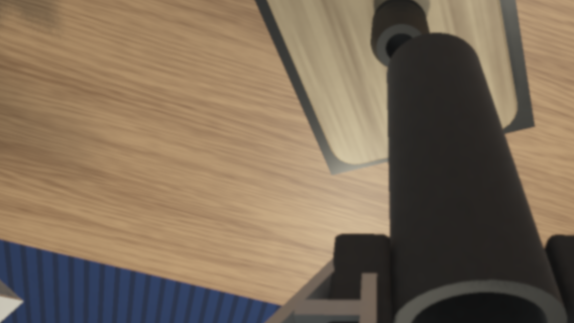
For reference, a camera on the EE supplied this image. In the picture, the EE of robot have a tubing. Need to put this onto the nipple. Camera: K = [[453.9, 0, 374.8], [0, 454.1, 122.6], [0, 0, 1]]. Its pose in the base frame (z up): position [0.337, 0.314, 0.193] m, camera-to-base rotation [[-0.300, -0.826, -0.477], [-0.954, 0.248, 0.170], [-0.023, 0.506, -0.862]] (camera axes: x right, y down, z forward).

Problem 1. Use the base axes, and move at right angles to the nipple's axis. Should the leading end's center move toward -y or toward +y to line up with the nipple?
+y

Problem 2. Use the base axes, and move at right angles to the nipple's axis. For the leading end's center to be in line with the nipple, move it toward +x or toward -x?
+x

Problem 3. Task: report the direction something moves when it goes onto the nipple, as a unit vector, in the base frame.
[0.00, 0.00, -1.00]

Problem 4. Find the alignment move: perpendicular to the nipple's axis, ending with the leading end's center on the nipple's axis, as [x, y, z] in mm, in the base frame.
[1.6, 5.8, 0.0]

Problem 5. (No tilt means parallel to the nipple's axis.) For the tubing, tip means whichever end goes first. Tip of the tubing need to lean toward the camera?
No

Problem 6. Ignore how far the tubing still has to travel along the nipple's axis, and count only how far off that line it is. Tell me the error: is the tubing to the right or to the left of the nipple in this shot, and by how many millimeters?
To the right, 6.0 millimeters

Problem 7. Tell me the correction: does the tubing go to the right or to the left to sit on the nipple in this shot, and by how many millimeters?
To the left, 6.0 millimeters
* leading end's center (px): (433, 74)
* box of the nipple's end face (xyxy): [376, 24, 425, 70]
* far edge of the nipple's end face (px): (404, 70)
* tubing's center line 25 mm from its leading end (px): (447, 158)
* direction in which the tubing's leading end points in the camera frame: [0.01, -0.61, 0.79]
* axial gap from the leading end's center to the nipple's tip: 15.0 mm
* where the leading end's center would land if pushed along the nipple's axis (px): (427, 47)
